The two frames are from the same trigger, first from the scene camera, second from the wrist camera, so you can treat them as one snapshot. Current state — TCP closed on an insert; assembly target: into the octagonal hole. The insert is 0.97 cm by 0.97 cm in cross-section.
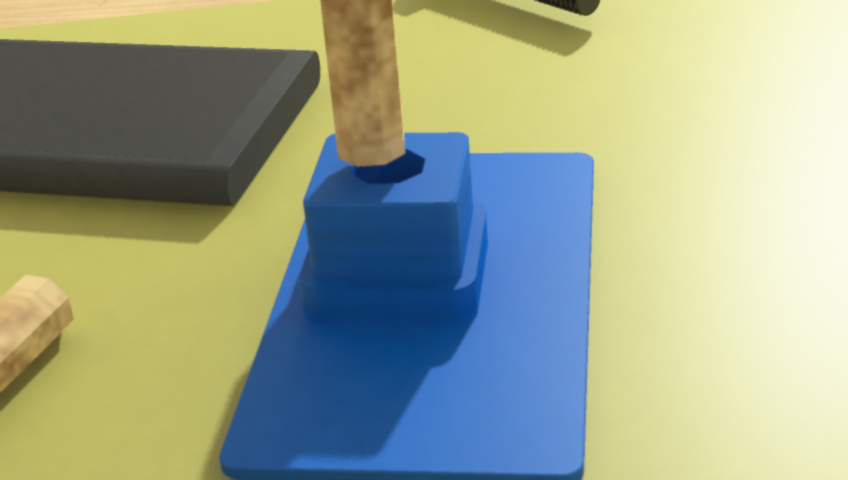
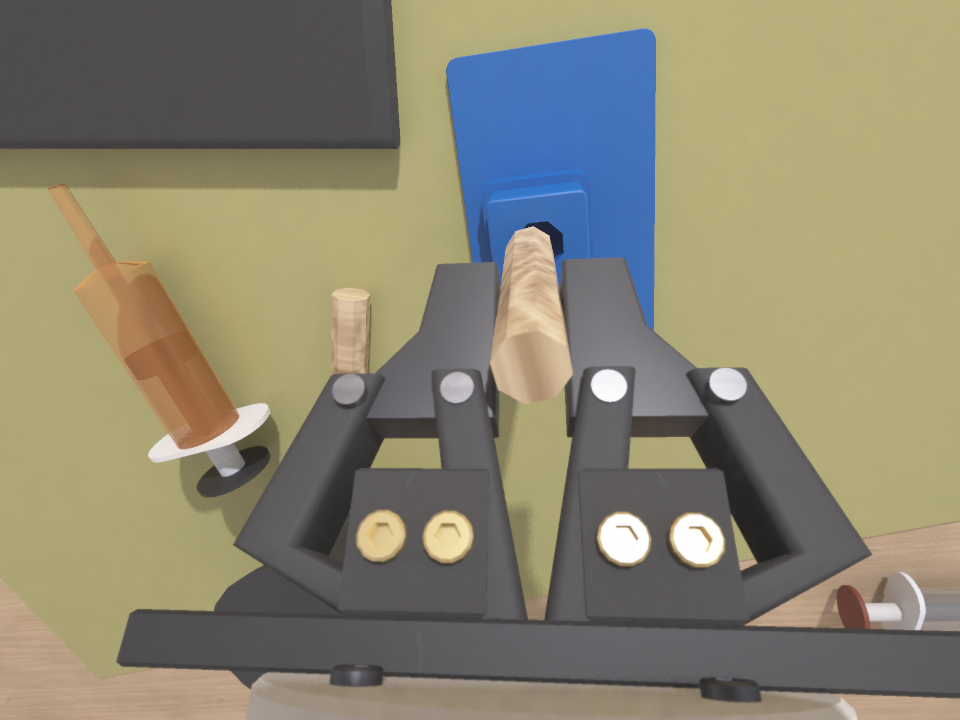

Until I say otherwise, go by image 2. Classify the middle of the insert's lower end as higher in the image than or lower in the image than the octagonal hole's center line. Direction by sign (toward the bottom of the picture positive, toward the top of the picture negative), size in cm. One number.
+0.03
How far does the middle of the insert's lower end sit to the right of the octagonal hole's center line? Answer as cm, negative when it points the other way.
-0.22
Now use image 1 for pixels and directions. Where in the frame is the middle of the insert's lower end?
(371, 149)
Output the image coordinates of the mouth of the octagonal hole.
(388, 166)
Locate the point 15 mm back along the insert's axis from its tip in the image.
(362, 54)
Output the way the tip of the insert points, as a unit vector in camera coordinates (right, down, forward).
[0.07, 0.85, 0.52]
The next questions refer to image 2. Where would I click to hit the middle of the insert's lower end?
(529, 250)
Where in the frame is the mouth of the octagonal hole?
(539, 245)
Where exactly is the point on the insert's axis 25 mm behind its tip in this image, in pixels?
(530, 285)
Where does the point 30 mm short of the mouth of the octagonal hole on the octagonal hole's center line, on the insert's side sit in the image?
(543, 288)
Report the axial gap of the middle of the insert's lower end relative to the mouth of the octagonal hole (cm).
0.27
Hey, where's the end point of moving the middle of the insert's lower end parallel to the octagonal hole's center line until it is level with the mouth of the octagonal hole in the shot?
(529, 246)
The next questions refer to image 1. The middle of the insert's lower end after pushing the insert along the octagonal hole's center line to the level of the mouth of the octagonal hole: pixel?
(373, 166)
